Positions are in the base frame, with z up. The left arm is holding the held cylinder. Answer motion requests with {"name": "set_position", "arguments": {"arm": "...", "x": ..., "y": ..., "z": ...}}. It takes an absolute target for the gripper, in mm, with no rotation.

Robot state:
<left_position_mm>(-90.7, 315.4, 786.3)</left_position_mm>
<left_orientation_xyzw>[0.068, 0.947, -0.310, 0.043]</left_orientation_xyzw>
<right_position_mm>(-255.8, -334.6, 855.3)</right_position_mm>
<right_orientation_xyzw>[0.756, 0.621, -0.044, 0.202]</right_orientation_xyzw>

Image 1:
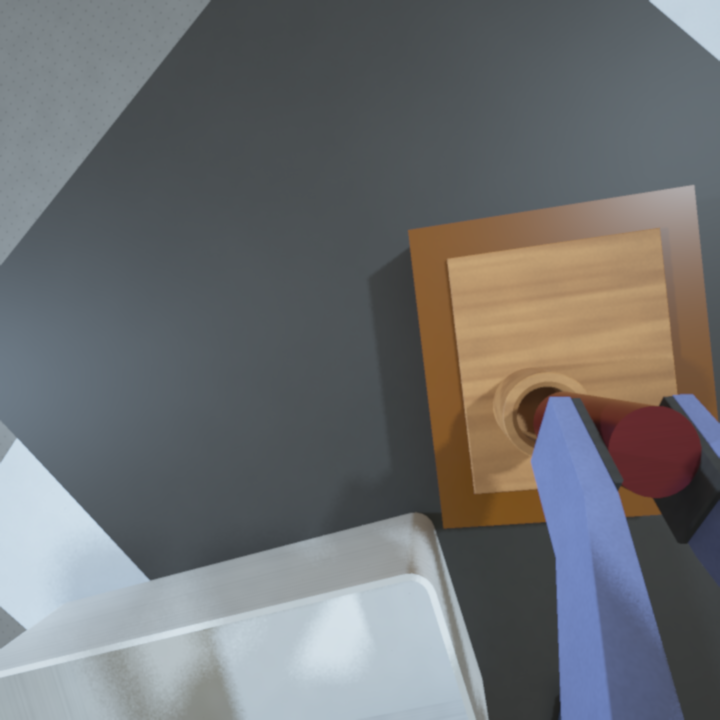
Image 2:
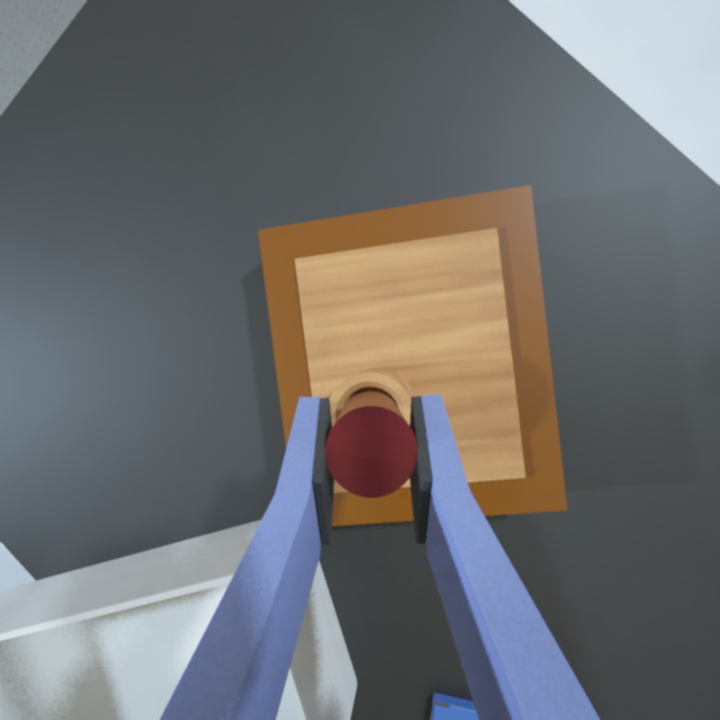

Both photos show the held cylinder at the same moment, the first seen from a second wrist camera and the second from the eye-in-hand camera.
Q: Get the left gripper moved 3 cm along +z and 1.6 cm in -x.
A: {"name": "set_position", "arguments": {"arm": "left", "x": -106.7, "y": 315.4, "z": 816.3}}

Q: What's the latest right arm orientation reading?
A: [0.756, 0.621, -0.044, 0.202]
